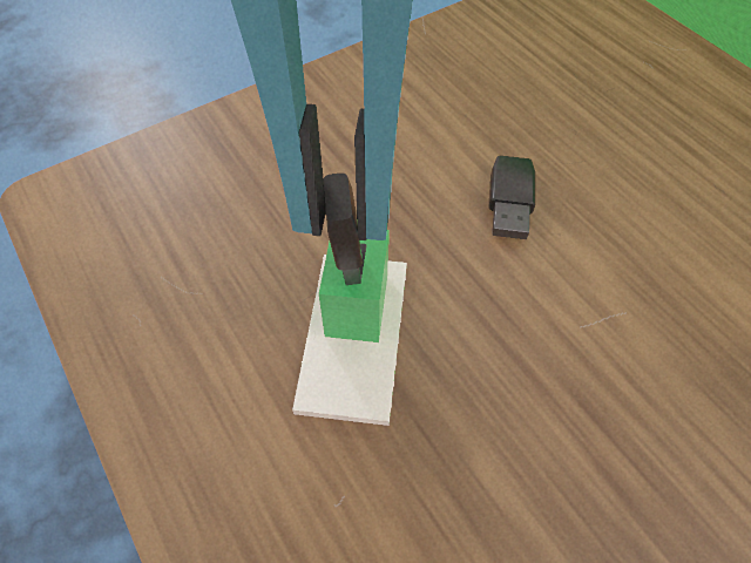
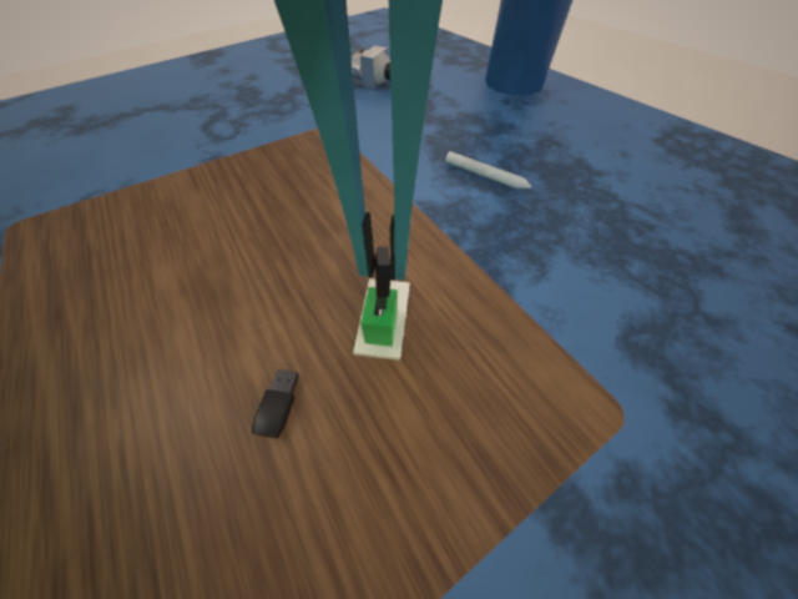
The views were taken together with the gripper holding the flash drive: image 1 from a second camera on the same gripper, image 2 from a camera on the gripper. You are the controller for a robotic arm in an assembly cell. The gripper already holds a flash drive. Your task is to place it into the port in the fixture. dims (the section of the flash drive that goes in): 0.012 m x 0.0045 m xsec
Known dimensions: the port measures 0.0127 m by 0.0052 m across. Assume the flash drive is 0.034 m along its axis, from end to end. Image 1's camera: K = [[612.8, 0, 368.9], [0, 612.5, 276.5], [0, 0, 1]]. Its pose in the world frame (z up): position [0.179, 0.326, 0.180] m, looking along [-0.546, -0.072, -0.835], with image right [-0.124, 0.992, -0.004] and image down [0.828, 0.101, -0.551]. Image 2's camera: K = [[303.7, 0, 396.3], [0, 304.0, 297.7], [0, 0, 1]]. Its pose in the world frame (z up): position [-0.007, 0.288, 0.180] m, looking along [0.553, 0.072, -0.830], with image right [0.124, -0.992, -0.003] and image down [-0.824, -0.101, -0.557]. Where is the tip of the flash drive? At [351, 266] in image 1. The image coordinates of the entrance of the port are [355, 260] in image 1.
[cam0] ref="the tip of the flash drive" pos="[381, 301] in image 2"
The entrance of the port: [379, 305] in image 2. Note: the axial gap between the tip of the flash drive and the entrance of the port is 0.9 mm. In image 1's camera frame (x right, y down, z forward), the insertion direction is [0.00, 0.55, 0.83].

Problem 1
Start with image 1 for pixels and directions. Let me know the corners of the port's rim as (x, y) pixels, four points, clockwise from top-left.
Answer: [349, 242], [367, 243], [361, 280], [342, 278]
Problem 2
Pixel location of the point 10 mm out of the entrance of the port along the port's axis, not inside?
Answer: [354, 239]
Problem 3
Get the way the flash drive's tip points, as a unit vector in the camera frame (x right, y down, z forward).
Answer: [0.07, 0.46, 0.89]
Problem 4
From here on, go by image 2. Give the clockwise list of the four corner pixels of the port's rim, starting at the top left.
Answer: [376, 295], [386, 296], [382, 316], [373, 315]
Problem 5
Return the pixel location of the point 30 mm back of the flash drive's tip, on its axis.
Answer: [383, 261]
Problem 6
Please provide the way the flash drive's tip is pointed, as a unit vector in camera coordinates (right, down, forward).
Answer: [-0.06, 0.64, 0.77]
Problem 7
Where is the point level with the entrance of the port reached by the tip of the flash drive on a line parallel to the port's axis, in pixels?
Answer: [381, 302]
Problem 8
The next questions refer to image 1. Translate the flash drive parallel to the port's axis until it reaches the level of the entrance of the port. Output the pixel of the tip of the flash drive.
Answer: [351, 267]
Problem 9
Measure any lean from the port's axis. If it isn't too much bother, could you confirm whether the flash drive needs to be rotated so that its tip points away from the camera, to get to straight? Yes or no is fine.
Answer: No
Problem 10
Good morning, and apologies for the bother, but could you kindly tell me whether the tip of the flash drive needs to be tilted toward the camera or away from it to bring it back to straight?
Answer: Toward
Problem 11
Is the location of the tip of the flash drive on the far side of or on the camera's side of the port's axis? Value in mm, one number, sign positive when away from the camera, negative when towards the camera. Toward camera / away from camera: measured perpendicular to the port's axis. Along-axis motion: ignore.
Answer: -2
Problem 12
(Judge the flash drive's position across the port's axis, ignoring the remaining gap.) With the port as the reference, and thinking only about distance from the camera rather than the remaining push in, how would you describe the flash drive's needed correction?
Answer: Further from the camera
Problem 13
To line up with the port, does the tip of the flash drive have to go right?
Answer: Yes
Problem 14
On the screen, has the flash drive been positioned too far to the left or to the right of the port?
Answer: It has been positioned too far to the left.
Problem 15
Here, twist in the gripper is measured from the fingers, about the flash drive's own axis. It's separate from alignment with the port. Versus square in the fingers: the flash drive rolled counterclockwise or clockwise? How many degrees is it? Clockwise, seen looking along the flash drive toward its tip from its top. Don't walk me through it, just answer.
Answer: Counterclockwise, 13.5°
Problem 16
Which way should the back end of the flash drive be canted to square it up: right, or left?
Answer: It should be canted right.
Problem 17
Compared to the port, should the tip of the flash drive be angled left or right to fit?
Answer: Left.
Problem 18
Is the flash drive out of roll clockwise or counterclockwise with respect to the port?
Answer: Counterclockwise
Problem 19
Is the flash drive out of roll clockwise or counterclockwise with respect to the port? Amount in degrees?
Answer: Counterclockwise, 13.3°
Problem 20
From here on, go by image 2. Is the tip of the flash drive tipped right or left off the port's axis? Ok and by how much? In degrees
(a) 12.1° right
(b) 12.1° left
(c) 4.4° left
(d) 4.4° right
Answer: c
